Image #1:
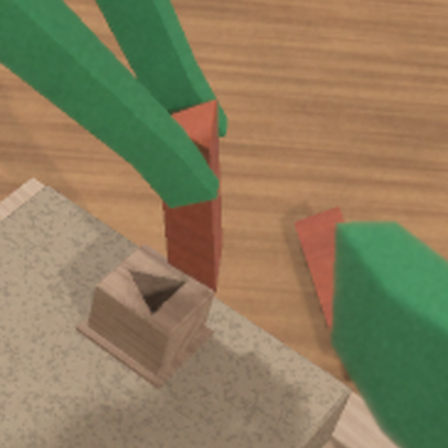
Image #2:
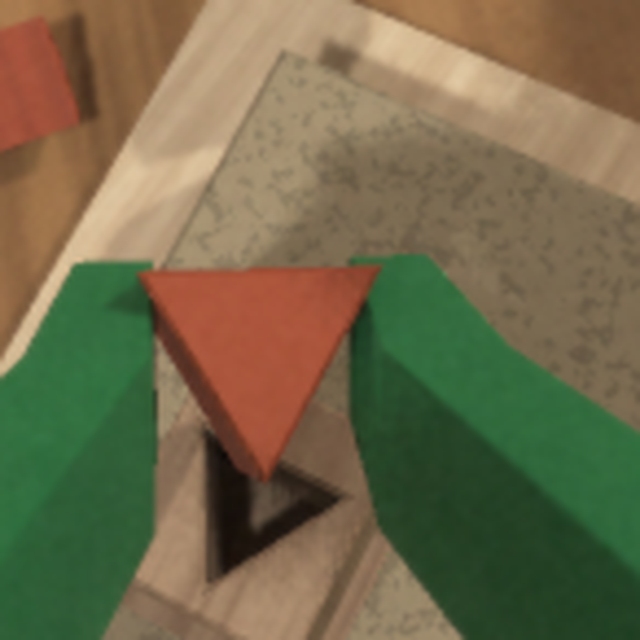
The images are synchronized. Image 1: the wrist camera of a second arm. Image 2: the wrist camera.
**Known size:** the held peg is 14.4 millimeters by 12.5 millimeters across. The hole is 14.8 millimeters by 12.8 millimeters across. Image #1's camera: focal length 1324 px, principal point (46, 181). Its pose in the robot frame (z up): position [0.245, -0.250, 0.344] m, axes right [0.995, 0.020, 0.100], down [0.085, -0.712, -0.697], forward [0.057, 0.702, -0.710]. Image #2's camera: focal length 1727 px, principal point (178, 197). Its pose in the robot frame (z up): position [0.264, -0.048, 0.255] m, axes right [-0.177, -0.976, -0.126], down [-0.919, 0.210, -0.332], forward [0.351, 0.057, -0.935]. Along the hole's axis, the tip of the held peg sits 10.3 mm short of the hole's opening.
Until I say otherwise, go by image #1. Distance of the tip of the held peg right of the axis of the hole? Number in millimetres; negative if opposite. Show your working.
Leading end at (202, 267), hole at (156, 287)
Gap along the axis ≈ 10.3 mm
Pushed straight in, it lands at (194, 294)
Its miss has a component of 39.0 px right
Scale that way ≈ 4.08 px/mm
Offset = 39.0 / 4.08 = 9.6 mm
Final answer: 9.6

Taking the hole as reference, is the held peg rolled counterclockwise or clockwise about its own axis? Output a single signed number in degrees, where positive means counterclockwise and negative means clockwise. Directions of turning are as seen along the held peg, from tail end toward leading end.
29

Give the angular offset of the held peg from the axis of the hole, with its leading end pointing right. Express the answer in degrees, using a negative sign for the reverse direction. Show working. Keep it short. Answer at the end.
Leading end at (202, 267)
50 mm back along its center line: (194, 129)
If it were straight, that would be at (245, 116)
The difference has a component of 45.7 px left
At about 4.72 px/mm, that's 45.7 / 4.72 = 9.7 mm
Its tail end leans asin(9.7 / 50) = 11° that way, so its leading end points right
Final answer: 11

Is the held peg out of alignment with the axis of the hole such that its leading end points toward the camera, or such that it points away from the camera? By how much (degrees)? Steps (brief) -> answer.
Leading end at (202, 267)
50 mm back along its center line: (194, 129)
If it were straight, that would be at (245, 116)
The difference has a component of 20.7 px toward the camera
At about 3.09 px/mm, that's 20.7 / 3.09 = 6.7 mm
Its tail end leans asin(6.7 / 50) = 8° that way, so its leading end points away from the camera
Final answer: away, 8 degrees
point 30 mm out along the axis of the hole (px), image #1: (176, 204)
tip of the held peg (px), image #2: (234, 373)
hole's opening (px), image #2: (250, 502)
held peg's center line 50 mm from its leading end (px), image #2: (259, 341)
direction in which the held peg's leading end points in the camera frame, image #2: [0.00, 0.14, 0.99]
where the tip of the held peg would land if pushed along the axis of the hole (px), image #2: (244, 399)

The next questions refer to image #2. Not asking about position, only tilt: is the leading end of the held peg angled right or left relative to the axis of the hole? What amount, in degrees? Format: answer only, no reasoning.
left, 7 degrees

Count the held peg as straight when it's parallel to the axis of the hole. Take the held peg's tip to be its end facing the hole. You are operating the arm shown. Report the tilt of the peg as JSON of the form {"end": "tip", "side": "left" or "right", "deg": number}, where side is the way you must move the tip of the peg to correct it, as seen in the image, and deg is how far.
{"end": "tip", "side": "right", "deg": 7}

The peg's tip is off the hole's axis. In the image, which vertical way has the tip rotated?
Up

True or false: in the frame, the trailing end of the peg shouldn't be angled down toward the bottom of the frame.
True
